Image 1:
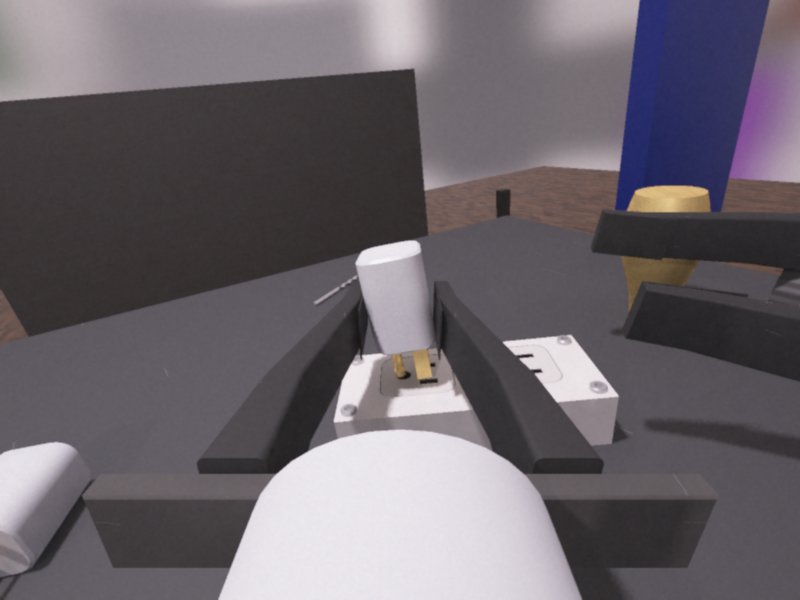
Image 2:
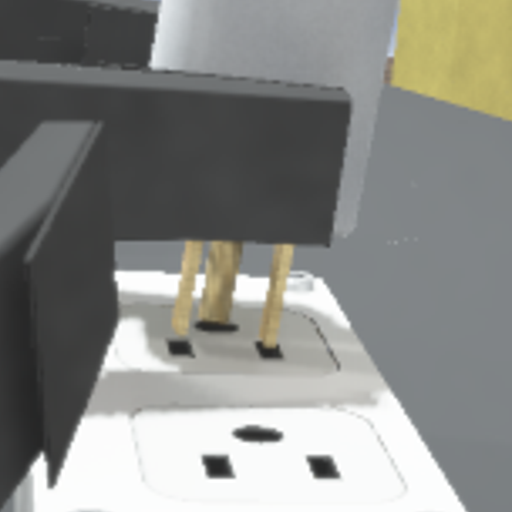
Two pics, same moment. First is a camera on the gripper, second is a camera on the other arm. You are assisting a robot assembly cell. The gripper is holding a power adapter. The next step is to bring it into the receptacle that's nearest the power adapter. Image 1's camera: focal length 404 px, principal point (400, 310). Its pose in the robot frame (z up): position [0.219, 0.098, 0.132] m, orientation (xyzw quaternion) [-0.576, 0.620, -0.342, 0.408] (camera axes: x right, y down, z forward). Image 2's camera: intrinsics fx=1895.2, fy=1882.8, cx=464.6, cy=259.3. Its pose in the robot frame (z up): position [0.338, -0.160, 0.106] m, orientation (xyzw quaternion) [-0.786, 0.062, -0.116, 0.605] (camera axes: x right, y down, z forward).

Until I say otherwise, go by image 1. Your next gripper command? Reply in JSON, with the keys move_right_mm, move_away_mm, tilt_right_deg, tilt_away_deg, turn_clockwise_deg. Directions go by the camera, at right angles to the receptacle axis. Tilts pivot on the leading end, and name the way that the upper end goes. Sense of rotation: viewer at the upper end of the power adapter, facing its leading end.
{"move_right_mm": 1.4, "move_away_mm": 0.3, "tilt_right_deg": 4, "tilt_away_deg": -7, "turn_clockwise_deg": 0}

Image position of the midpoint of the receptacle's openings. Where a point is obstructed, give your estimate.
(416, 374)

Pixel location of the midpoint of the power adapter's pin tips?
(413, 373)

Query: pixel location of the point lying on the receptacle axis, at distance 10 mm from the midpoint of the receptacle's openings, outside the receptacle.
(414, 355)

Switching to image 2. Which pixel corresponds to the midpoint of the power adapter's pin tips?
(218, 330)

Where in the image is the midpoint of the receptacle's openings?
(220, 338)

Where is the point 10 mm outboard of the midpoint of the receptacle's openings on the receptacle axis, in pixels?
(226, 272)

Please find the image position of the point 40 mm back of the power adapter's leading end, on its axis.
(267, 60)

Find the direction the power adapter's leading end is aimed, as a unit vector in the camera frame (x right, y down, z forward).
[-0.19, 0.97, 0.14]

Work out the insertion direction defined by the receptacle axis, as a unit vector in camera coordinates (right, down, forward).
[-0.11, 0.96, 0.24]

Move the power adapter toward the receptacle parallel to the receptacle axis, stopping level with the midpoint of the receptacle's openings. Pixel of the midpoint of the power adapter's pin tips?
(217, 335)

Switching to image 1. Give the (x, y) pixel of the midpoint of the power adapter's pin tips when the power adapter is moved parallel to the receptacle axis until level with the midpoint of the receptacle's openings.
(413, 374)

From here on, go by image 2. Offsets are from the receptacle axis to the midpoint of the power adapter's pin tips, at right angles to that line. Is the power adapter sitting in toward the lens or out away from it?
out

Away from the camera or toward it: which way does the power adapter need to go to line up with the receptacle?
toward

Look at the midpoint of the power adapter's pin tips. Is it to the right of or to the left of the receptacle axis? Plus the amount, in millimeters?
Left, 0.5 mm
